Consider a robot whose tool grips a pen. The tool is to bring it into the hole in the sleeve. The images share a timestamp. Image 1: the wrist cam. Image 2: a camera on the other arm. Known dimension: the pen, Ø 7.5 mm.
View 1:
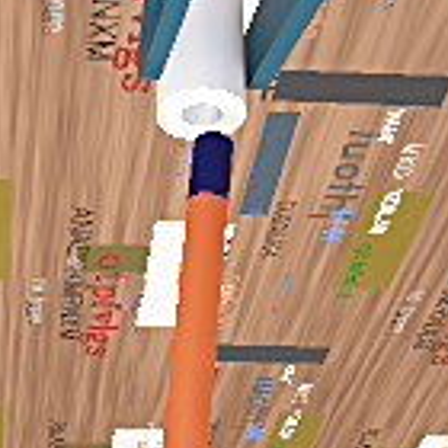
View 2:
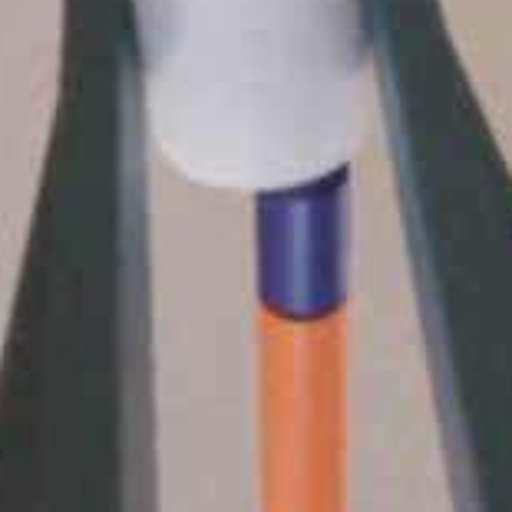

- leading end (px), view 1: [213, 138]
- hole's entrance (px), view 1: [201, 115]
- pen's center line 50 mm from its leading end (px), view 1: [190, 392]
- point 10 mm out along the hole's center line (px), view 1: [201, 160]
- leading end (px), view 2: [302, 158]
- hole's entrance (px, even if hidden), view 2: [264, 115]
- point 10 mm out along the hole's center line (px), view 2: [276, 217]
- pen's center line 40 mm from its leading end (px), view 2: [302, 504]
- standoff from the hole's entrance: 4.8 mm
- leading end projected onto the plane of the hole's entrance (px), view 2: [296, 109]
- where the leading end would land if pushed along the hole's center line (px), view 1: [213, 117]

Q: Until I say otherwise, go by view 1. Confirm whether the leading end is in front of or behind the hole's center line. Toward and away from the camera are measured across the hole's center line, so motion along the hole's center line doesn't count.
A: behind

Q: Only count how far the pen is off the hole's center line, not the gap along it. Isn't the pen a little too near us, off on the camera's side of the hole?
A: No

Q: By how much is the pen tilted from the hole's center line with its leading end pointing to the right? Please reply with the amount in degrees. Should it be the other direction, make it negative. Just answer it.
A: 5.1

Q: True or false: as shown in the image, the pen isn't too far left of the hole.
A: True

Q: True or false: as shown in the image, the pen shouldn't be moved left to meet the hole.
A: False

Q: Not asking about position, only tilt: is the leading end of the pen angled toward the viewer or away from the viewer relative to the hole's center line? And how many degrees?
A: toward, 1.2°
